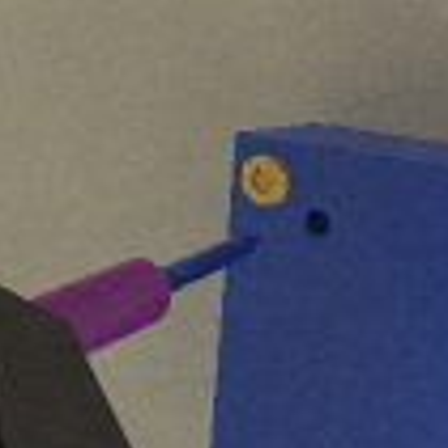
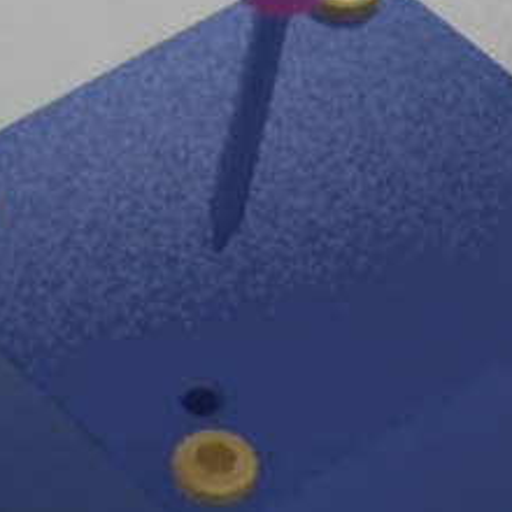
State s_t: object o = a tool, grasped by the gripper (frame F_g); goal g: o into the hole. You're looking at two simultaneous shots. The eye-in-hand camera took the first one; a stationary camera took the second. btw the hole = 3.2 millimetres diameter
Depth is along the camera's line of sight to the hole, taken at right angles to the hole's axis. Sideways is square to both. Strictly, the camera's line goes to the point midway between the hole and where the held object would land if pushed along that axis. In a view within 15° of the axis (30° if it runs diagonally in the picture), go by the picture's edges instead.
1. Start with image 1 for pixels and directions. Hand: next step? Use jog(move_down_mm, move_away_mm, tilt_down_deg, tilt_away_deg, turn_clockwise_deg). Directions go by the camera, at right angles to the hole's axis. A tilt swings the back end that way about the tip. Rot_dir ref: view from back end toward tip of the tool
jog(0.0, 0.0, -4, -3, 0)

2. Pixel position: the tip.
[259, 238]

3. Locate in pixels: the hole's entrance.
[315, 222]

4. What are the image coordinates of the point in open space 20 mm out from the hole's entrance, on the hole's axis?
[252, 240]

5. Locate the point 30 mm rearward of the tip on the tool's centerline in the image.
[133, 294]

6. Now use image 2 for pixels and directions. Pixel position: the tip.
[217, 251]

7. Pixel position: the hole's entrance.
[201, 397]

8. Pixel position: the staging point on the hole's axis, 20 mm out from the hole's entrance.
[219, 235]

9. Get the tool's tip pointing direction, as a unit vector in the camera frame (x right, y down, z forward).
[-0.03, 0.68, 0.73]

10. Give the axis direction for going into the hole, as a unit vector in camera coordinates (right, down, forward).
[0.06, 0.66, 0.75]

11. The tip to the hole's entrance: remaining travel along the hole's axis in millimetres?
18.0 mm

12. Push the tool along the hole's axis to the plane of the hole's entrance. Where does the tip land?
[201, 397]

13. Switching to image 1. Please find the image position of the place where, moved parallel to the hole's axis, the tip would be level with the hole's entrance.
[315, 223]
